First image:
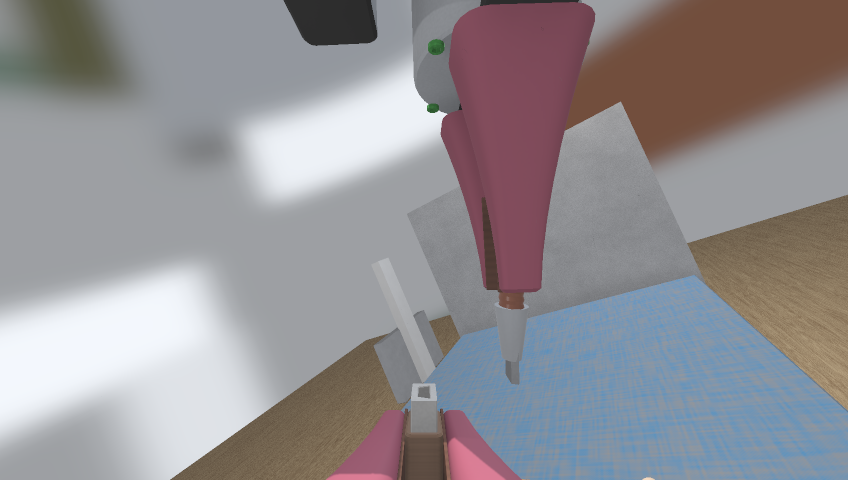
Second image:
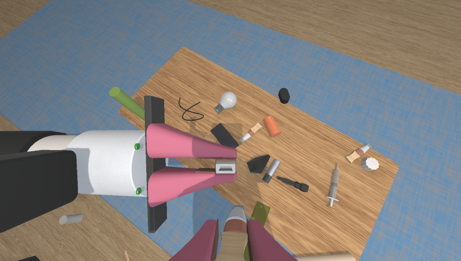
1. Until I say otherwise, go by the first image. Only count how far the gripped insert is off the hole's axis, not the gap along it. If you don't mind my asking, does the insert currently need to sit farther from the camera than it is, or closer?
closer

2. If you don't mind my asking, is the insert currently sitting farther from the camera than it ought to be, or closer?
farther

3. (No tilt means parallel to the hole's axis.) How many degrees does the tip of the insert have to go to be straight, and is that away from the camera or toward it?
6°, toward the camera

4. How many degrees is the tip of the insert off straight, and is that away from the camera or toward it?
6°, away from the camera

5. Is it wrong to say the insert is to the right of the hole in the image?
No

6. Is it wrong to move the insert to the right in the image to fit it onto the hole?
Yes
